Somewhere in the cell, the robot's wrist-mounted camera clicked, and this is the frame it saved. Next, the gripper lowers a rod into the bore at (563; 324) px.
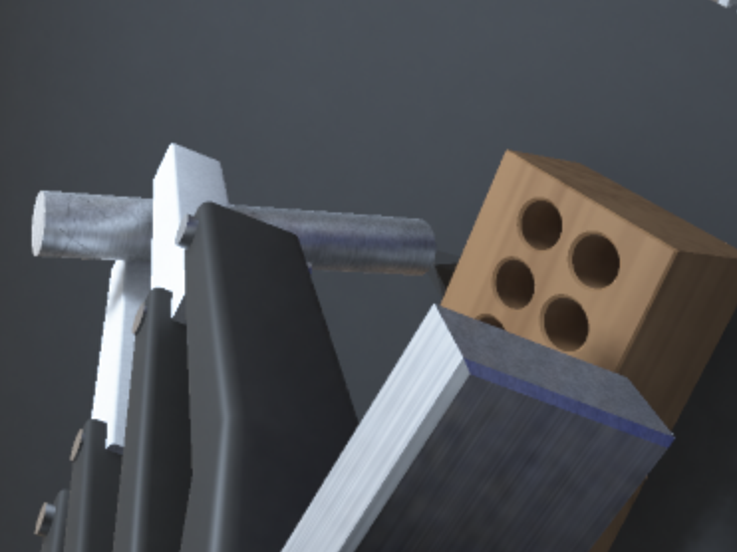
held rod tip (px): (418, 246)
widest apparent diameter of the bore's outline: 55 px
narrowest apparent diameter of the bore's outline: 44 px
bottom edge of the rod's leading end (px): (418, 275)
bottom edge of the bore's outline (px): (563, 351)
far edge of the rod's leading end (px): (401, 246)
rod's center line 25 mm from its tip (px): (320, 240)
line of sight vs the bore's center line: 40°
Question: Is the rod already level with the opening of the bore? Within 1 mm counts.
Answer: no
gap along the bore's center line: 45.2 mm
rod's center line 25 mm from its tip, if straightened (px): (327, 236)
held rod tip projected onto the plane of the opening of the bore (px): (560, 263)
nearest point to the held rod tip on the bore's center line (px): (418, 313)
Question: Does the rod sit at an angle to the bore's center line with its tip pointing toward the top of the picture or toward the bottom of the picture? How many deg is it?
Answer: up, 2°
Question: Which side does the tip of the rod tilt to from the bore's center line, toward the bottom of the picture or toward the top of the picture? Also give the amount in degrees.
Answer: up, 2°
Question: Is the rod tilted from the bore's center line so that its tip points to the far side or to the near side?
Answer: near side
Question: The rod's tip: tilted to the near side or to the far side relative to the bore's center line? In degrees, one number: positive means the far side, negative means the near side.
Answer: -6
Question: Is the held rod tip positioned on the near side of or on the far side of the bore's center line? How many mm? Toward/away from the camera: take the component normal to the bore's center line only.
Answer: far side, 0.7 mm
